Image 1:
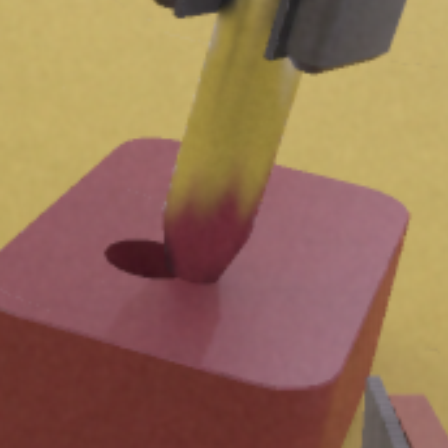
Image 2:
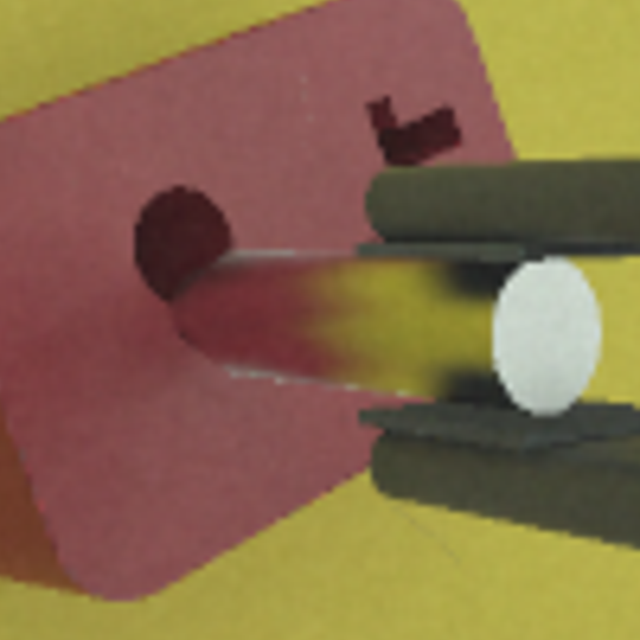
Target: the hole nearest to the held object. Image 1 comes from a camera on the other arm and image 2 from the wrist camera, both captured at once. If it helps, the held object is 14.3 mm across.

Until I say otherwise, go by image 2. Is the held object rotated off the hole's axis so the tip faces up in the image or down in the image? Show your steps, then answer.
Tip at (200, 309)
50 mm back along its center line: (525, 333)
If it were straight, that would be at (508, 280)
The difference has a component of 54.8 px down in the image
At about 10.9 px/mm, that's 54.8 / 10.9 = 5.0 mm
Its rear end leans asin(5.0 / 50) = 6° that way, so its tip points up in the image
Final answer: Up
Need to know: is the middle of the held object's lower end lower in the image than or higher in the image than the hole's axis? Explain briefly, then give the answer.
Tip at (200, 309), hole at (184, 246)
Gap along the axis ≈ 0.6 mm
Pushed straight in, it lands at (197, 309)
Its miss has a component of 63.8 px down in the image
Scale that way ≈ 8.38 px/mm
Offset = 63.8 / 8.38 = 7.6 mm
Final answer: Lower
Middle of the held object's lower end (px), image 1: (192, 270)
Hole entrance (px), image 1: (149, 258)
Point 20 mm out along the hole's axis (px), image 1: (168, 140)
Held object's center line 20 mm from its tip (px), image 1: (227, 154)
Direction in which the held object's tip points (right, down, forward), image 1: [-0.23, 0.83, 0.50]
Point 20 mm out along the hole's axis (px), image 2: (286, 230)
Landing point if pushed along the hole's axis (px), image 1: (191, 273)
